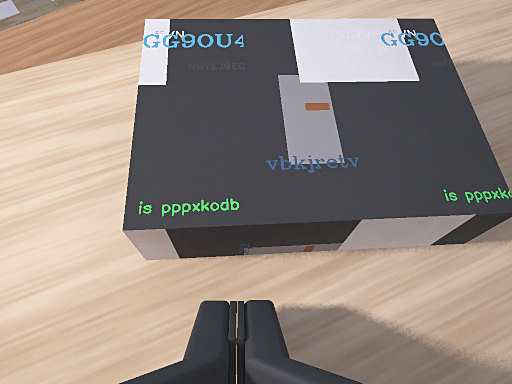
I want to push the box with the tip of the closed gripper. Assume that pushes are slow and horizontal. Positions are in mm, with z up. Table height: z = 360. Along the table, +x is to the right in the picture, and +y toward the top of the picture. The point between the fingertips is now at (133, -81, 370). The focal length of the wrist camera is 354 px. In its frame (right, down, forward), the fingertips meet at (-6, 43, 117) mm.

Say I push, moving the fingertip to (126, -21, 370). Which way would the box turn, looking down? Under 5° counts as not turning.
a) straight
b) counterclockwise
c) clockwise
c

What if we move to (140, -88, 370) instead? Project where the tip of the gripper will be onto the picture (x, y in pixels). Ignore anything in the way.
(261, 343)

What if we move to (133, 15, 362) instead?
(241, 110)
